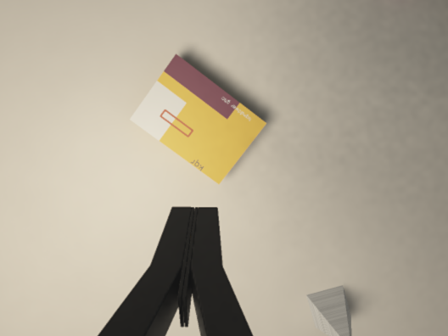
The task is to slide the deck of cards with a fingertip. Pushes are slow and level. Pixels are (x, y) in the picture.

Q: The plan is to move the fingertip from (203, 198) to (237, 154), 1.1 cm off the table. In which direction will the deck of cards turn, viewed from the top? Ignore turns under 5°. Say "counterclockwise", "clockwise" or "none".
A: counterclockwise
